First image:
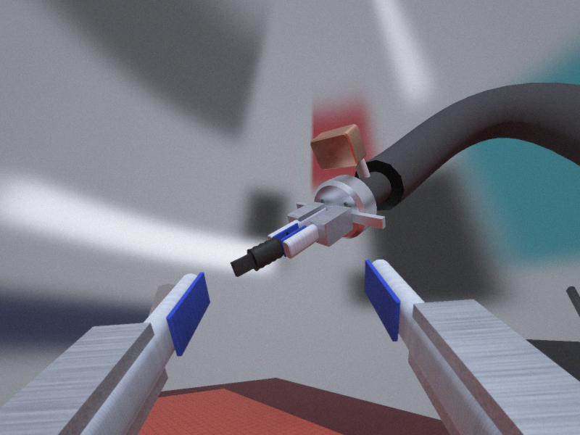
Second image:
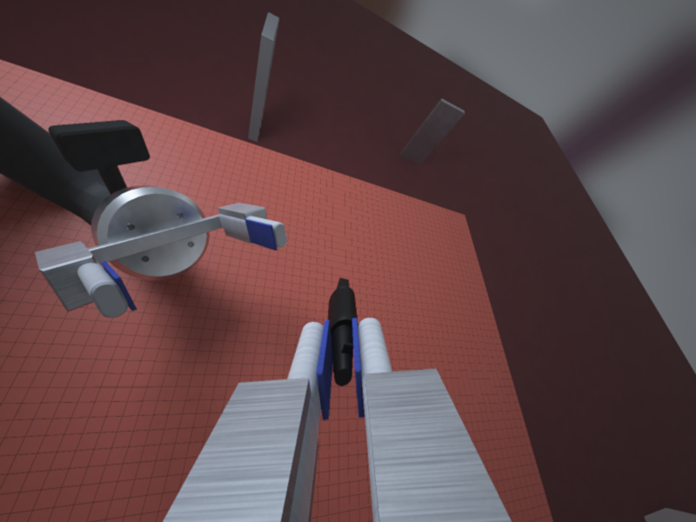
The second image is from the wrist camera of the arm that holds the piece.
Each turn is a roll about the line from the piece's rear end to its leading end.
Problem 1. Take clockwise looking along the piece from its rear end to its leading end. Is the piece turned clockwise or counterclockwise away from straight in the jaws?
clockwise
